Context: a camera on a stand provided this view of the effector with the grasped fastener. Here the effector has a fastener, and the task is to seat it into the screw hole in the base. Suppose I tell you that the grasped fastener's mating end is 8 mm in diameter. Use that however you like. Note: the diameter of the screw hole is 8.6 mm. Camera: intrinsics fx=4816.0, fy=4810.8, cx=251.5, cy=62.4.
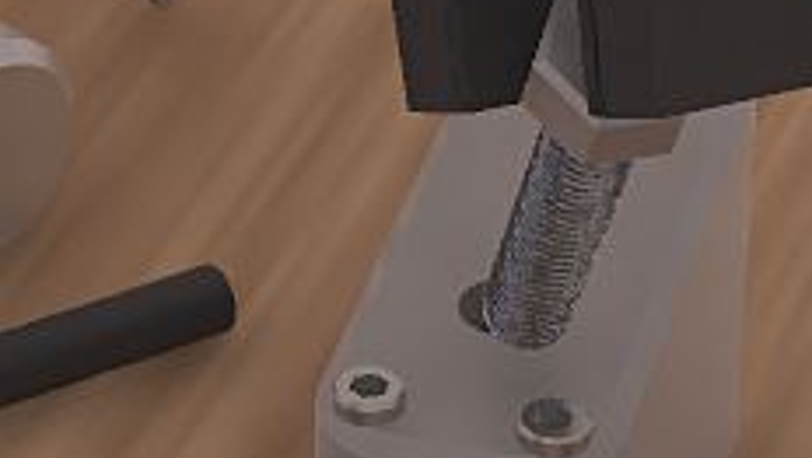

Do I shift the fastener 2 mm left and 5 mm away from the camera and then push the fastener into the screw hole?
No. Swing the fastener's tail end 8° left and 29° away from the camera, pivoting on its lower end. Then make that move, and guide it straight in.
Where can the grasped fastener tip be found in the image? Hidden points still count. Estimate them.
x=525, y=310
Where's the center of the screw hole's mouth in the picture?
x=505, y=306
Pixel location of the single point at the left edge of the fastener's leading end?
x=481, y=306
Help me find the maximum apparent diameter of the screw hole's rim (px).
97
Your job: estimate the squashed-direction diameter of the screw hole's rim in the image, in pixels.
57
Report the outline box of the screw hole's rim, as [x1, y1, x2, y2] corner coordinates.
[457, 278, 554, 335]
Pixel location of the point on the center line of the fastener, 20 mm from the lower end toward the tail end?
x=561, y=213
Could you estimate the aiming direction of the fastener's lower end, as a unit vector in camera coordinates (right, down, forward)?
[-0.10, 0.45, 0.89]
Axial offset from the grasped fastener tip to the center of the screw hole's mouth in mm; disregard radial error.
3 mm
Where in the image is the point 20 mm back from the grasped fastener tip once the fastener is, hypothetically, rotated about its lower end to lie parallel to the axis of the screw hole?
x=531, y=119
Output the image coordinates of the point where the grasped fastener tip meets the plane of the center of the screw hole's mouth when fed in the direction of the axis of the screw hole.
x=524, y=342
